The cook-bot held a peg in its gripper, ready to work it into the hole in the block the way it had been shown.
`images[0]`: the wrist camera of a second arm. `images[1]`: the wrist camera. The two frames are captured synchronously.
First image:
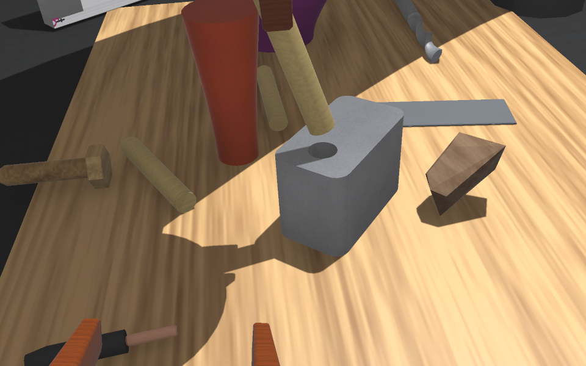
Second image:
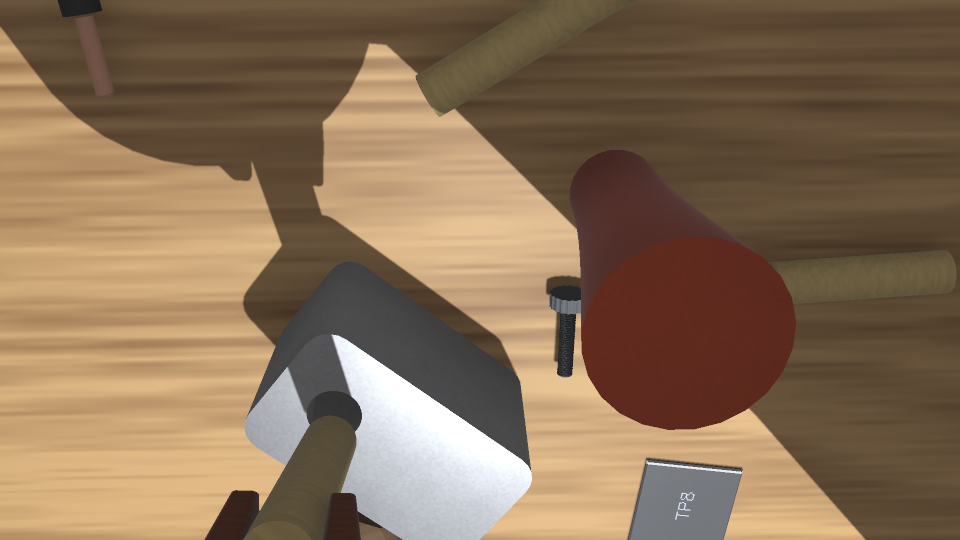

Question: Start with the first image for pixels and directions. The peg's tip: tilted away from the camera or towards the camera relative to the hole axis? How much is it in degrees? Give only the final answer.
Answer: Away, 1 deg
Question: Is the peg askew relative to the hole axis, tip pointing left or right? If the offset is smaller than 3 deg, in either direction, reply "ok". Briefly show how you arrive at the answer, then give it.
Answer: Tip at (321, 127)
30 mm back along its center line: (294, 60)
If it were straight, that would be at (320, 55)
The difference has a component of 25.9 px left
At about 2.81 px/mm, that's 25.9 / 2.81 = 9.2 mm
Its rear end leans asin(9.2 / 30) = 18° that way, so its tip points right
Answer: Right
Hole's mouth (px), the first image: (322, 150)
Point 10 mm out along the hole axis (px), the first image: (322, 128)
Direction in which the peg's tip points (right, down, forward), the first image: [0.35, 0.74, 0.57]
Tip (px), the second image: (330, 441)
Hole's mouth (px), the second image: (334, 415)
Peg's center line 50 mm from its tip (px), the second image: (291, 527)
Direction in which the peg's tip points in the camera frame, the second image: [-0.05, -0.07, 1.00]
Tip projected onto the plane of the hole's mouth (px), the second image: (336, 414)
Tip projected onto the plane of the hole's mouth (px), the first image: (322, 149)
